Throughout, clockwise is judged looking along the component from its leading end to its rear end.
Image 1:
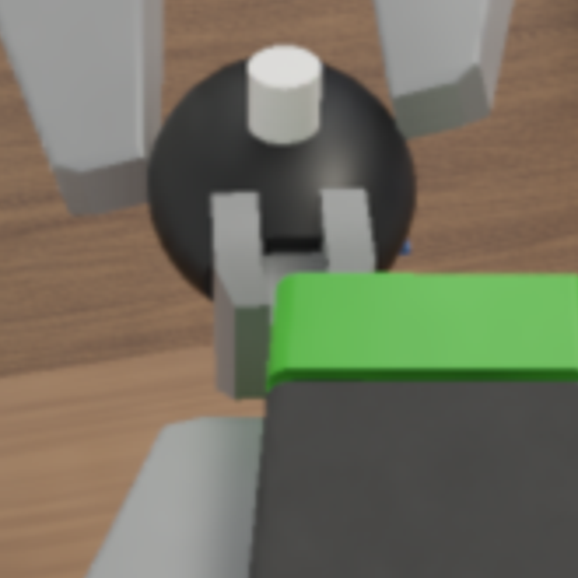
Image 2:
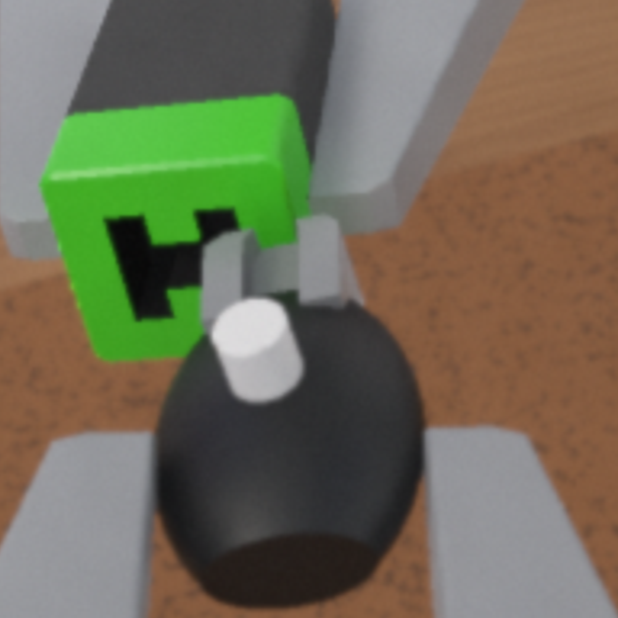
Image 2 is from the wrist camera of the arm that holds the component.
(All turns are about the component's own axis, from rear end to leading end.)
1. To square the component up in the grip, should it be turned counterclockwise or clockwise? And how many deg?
Counterclockwise, 14.2°
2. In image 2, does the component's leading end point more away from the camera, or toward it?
Away
